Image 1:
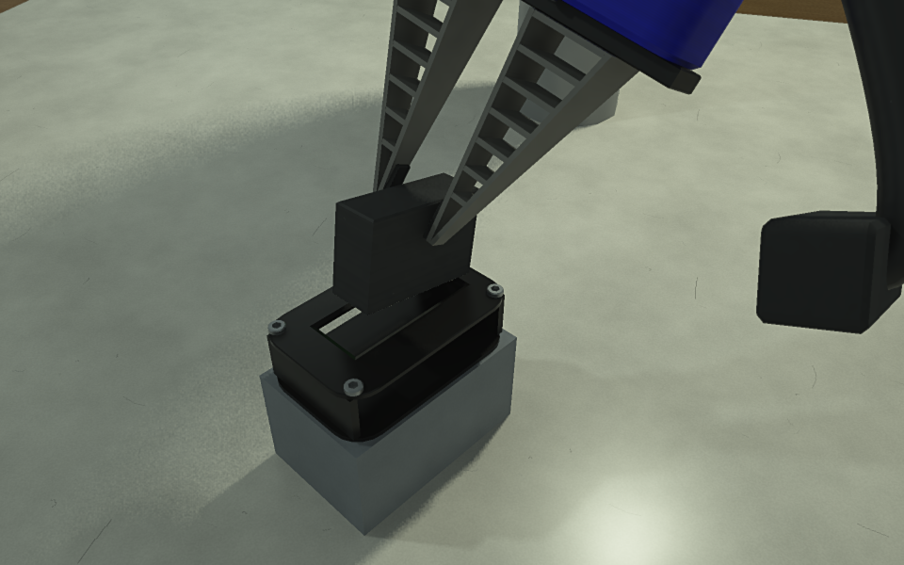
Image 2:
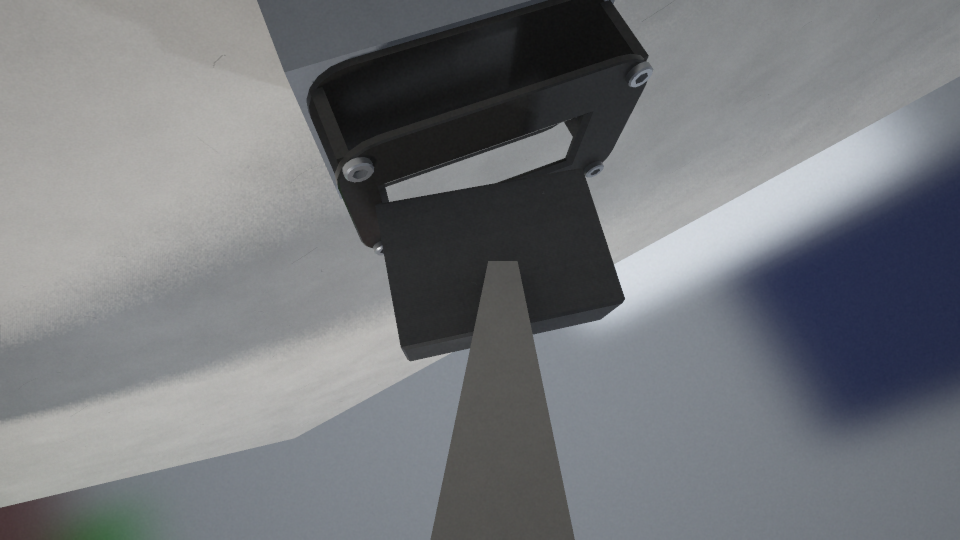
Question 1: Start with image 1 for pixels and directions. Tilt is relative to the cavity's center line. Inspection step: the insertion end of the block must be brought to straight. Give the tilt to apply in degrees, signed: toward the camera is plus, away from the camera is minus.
-9°
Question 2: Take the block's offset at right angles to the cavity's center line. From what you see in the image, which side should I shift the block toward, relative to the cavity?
The left
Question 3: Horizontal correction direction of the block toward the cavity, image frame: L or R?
L
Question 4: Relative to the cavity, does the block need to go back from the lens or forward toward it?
Forward toward the lens, 3.4 mm.
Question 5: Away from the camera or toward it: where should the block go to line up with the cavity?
Toward it
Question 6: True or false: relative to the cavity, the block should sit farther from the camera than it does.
False
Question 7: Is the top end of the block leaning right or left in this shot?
Right.
